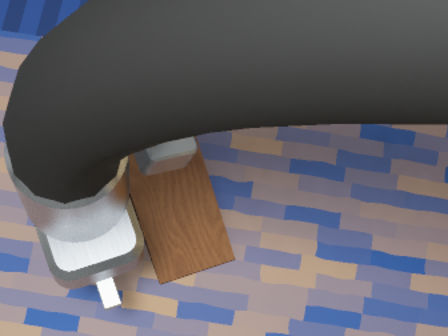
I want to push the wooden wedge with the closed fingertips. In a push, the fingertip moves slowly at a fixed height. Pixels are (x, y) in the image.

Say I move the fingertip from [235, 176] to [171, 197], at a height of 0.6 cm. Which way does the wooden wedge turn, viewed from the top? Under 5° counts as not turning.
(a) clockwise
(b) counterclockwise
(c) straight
c
